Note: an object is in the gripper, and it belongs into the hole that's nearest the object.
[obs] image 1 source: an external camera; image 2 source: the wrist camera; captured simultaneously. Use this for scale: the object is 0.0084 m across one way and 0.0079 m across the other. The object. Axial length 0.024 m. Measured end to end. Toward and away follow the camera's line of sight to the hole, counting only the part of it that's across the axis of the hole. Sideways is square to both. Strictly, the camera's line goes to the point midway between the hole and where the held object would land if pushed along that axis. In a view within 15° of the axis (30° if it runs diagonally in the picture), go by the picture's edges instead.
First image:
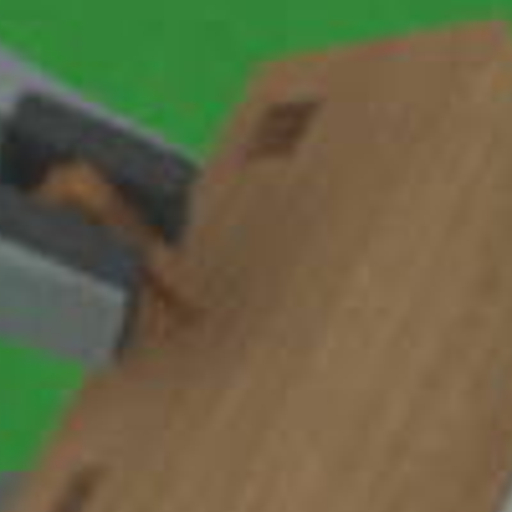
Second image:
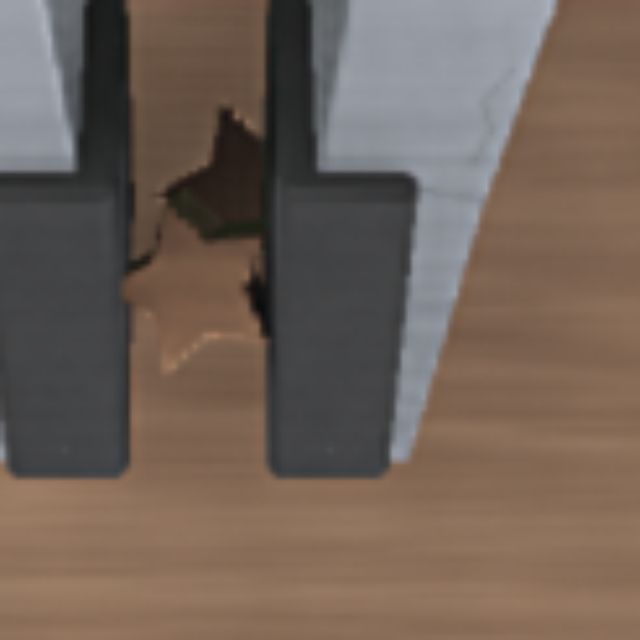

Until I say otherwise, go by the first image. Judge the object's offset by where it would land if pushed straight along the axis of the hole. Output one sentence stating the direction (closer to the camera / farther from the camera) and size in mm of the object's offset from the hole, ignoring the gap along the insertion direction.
The object is 4 mm closer to the camera.
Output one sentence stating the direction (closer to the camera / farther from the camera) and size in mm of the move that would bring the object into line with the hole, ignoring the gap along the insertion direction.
Move it 4 mm farther from the camera.
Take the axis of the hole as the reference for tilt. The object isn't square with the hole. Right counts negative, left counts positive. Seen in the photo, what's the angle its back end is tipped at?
2°
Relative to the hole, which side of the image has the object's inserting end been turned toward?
Right
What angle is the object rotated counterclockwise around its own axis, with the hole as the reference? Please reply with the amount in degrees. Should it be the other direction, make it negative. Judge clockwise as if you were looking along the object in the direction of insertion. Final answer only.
0
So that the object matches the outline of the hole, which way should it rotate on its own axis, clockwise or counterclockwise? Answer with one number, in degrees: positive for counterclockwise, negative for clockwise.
0
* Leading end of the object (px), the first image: (180, 312)
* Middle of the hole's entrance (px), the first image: (178, 312)
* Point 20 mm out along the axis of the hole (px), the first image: (77, 203)
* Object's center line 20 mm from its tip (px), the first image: (76, 207)
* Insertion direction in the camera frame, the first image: [0.51, 0.68, 0.52]
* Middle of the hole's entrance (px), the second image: (250, 194)
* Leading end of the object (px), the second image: (209, 261)
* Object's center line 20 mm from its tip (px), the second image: (196, 283)
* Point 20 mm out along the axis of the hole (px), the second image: (259, 203)
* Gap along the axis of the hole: 2 mm
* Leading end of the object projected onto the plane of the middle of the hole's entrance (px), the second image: (209, 259)
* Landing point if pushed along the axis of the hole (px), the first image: (191, 324)
